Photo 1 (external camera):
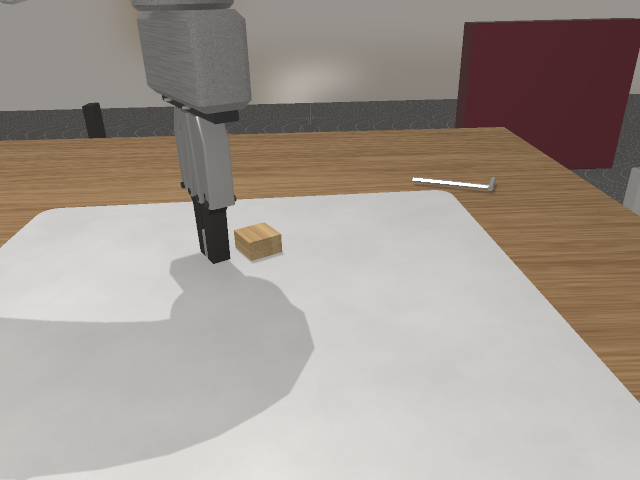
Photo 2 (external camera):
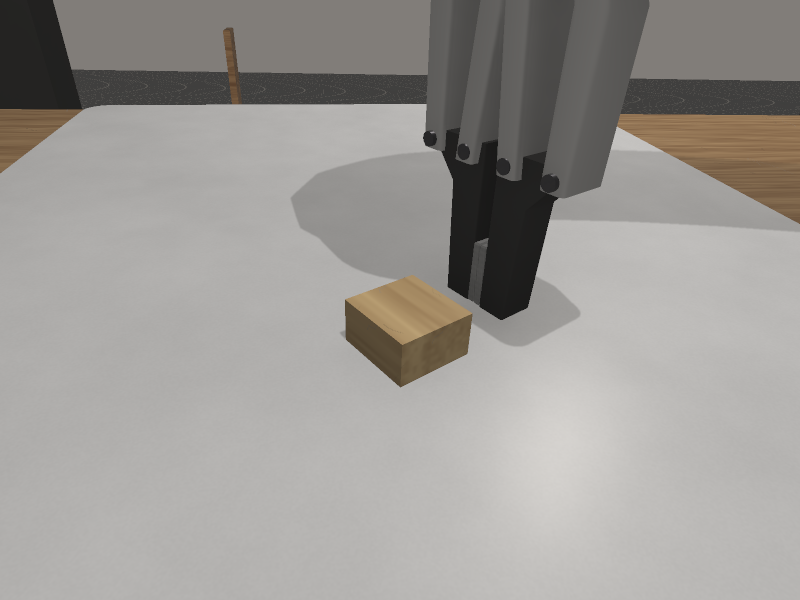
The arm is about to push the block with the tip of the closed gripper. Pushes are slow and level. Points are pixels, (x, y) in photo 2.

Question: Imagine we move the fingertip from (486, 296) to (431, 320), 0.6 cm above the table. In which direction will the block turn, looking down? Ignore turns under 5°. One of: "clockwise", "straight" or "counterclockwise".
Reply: straight
